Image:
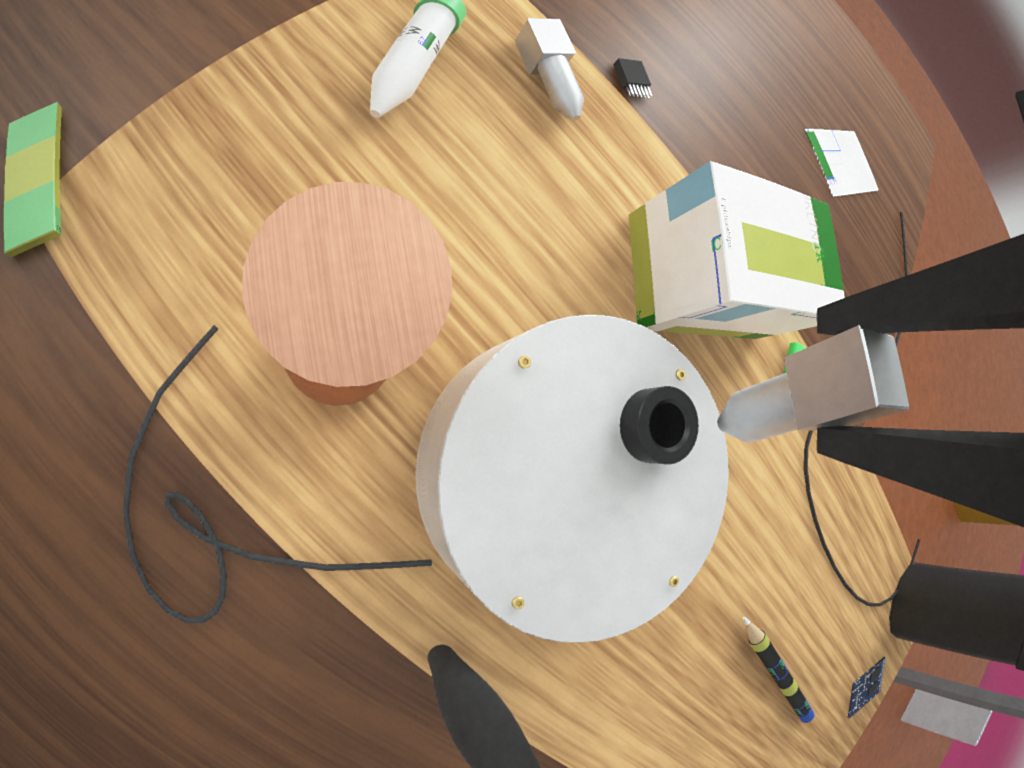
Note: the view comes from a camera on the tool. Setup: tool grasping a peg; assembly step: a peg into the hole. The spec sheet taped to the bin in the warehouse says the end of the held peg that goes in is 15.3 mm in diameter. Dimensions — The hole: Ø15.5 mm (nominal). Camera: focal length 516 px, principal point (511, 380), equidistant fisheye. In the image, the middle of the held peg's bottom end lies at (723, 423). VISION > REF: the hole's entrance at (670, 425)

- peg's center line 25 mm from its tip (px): (786, 403)
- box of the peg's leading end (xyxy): [717, 414, 729, 432]
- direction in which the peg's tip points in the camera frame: [-0.38, 0.28, 0.88]
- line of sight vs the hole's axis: 38 degrees
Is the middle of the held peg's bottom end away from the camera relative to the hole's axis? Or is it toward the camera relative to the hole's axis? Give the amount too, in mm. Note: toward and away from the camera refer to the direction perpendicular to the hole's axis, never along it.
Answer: 1 mm away
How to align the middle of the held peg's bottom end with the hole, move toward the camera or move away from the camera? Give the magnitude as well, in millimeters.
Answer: 1 mm toward
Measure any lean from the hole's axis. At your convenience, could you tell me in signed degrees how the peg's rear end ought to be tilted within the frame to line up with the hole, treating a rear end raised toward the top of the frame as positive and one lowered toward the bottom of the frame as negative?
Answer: -11°
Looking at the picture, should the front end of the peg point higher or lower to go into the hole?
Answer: higher
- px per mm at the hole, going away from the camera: 2.3
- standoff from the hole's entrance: 25 mm
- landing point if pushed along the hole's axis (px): (672, 425)
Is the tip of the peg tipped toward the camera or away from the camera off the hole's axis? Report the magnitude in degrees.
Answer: 3 degrees toward
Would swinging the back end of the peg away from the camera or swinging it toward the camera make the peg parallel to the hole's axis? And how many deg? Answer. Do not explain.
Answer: 3 degrees toward
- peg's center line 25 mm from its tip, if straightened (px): (786, 421)
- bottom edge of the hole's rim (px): (670, 448)
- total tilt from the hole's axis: 11 degrees
